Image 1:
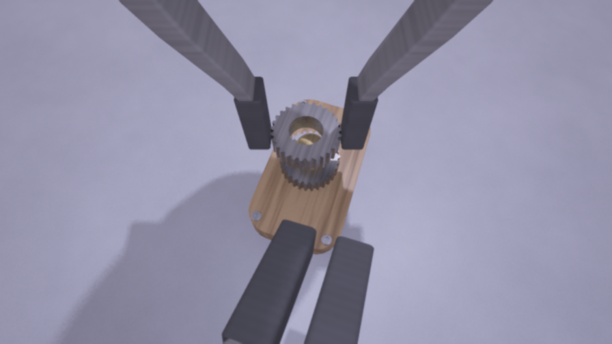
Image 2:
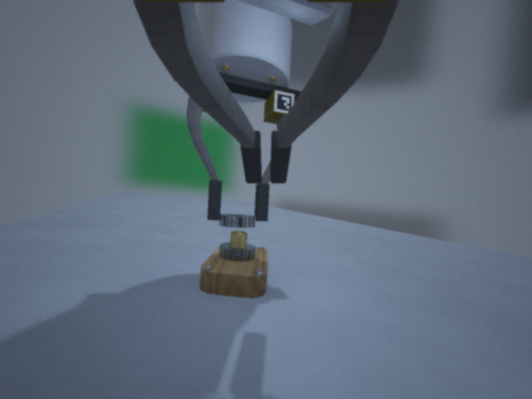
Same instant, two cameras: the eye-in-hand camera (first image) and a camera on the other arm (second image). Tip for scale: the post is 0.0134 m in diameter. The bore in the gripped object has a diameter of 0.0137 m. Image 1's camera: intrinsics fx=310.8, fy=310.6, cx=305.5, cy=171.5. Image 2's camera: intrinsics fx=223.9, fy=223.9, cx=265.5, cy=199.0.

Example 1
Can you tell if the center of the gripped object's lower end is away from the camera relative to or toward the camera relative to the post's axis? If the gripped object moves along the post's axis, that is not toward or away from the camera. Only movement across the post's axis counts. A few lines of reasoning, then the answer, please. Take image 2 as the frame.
Image 2: leading end at [237, 225], post at [239, 231]
Image 1: leading end at [306, 141], post at [311, 145]
Let g be the gap along the axis, d the offset away from image 2's camera, and s the offset to the right in image 2
s ≈ -2.1 mm
In image 2 it looks 4.4 mm out along the axis: 0.98 g + 0.17 d = 4.4
In image 1 it looks 1.3 mm out along the axis: 0.49 g + 0.87 d - 0.1 s = 1.3
Solving: g = 4.7 mm, d = -1.4 mm
=> toward
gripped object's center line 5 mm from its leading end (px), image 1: [306, 134]
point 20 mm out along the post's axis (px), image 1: [313, 118]
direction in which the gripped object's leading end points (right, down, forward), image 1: [0.00, 0.45, 0.89]
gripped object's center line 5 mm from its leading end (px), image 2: [237, 219]
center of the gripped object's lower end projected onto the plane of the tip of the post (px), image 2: [236, 231]
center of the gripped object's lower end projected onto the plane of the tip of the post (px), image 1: [305, 146]
